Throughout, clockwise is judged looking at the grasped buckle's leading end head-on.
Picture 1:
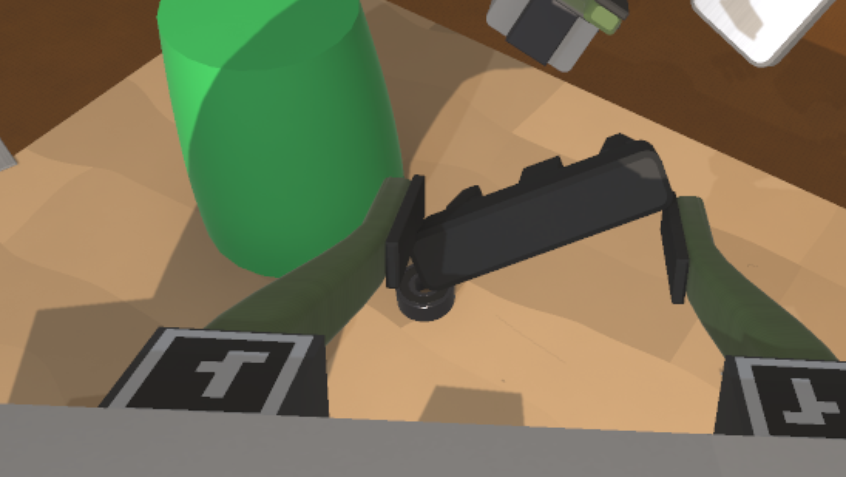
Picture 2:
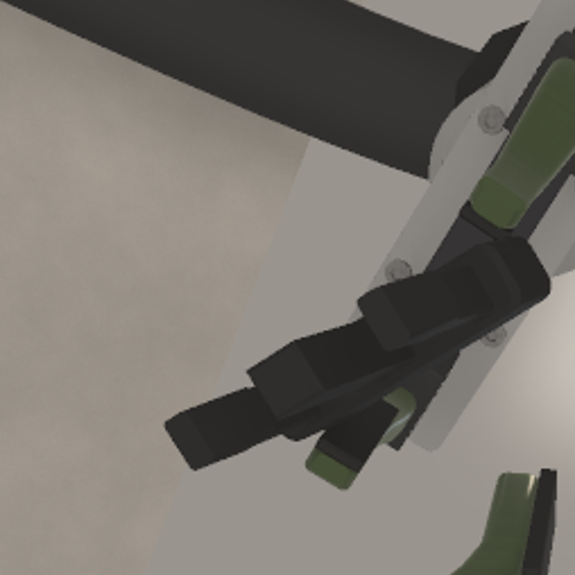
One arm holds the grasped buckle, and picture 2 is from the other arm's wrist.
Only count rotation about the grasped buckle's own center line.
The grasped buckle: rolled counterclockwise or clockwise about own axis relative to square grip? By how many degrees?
24° clockwise

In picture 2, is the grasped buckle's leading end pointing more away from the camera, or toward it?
toward
